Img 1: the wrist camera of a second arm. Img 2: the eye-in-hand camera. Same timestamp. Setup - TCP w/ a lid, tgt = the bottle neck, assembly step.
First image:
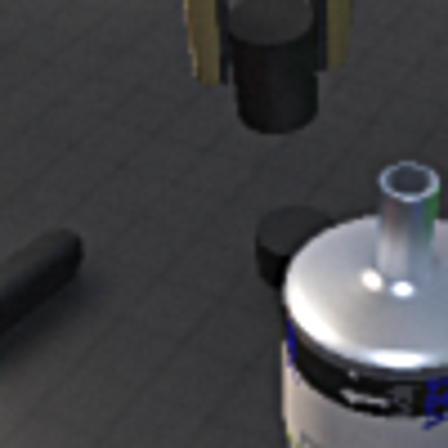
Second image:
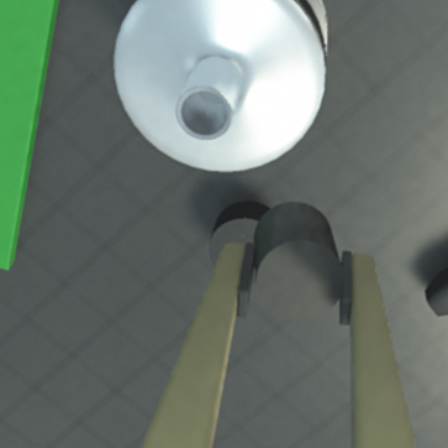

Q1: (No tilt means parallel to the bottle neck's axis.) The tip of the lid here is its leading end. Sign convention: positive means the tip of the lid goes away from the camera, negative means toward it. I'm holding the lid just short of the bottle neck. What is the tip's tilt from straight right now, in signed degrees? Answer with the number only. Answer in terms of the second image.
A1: 7

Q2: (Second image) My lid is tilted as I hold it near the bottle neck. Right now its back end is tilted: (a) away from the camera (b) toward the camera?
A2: b

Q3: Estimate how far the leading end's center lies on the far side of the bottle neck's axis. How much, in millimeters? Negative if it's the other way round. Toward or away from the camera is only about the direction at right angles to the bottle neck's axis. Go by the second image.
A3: 19.7

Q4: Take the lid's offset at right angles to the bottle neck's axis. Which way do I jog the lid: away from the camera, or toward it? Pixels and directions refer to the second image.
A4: toward

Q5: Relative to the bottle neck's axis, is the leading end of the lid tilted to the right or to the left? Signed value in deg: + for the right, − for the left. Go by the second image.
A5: -4
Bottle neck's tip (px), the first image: (409, 180)
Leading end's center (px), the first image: (278, 108)
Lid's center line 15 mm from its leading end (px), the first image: (272, 46)
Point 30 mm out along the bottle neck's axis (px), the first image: (417, 36)
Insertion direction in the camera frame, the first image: [-0.01, 0.86, 0.50]
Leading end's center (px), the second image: (293, 238)
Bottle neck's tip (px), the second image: (204, 113)
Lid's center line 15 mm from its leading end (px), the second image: (297, 267)
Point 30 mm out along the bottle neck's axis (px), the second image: (180, 175)
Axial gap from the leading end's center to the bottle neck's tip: 4.2 mm
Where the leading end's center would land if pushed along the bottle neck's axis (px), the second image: (294, 229)
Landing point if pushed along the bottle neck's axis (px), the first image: (278, 127)

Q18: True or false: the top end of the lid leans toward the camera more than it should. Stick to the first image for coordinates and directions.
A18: True

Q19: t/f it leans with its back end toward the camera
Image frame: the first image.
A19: true
